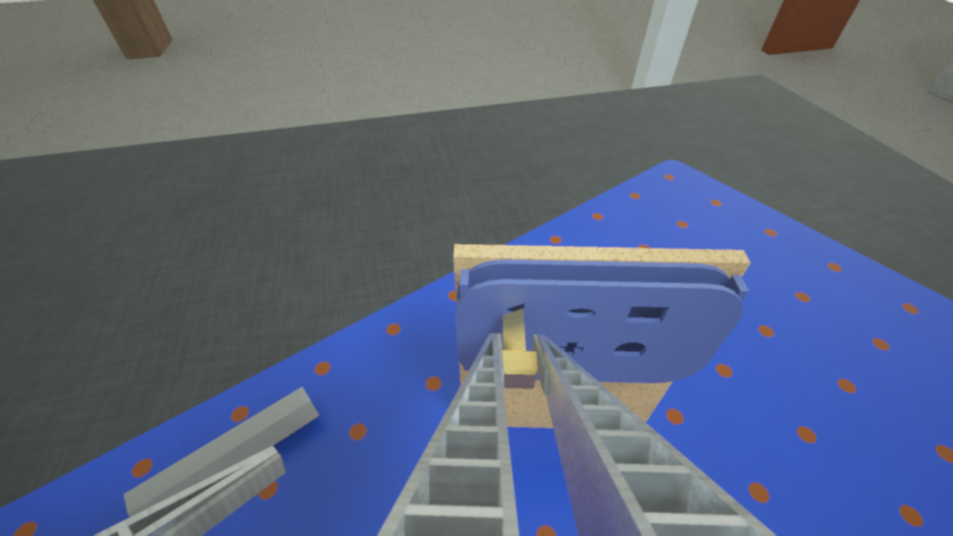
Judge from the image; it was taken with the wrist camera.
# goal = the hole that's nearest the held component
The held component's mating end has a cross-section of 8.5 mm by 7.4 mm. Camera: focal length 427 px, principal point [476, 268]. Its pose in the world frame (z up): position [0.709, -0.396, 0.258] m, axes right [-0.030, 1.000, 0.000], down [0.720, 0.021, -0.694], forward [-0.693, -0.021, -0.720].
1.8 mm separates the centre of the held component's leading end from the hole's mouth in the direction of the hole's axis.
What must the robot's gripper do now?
It's lined up and straight, so guide it straight in.

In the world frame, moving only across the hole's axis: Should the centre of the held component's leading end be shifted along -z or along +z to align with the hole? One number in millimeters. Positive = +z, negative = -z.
0.0

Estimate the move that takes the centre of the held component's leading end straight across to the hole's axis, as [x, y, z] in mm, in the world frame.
[0.0, -0.1, 0.0]

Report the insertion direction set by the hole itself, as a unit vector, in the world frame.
[-1.00, 0.00, 0.00]

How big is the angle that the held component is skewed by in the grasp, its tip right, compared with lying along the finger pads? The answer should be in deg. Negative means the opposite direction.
0

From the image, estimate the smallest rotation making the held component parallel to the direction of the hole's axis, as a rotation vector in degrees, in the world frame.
[0, 0, 0]
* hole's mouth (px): [515, 311]
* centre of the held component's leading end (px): [515, 315]
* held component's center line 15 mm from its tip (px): [517, 349]
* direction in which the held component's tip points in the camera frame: [0.03, -0.72, 0.69]
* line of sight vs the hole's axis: 52°
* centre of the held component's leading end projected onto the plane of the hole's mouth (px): [515, 311]
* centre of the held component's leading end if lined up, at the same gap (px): [515, 315]
